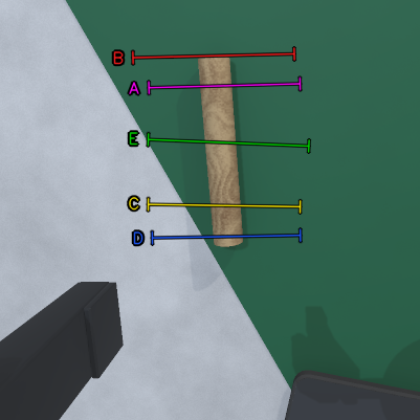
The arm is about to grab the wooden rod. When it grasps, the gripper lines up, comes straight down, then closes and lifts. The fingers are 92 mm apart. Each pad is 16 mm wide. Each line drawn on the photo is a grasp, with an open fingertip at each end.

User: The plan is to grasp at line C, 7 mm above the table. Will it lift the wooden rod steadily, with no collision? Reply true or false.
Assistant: true
